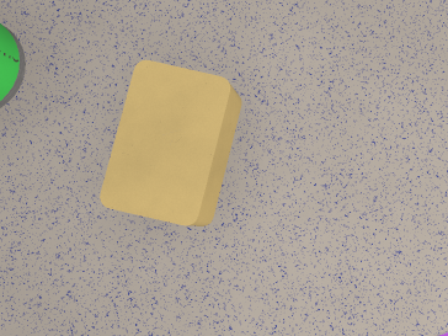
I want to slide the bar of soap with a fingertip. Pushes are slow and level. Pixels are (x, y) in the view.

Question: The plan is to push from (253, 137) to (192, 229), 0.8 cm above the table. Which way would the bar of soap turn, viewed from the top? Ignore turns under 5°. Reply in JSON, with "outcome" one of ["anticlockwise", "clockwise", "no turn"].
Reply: {"outcome": "clockwise"}
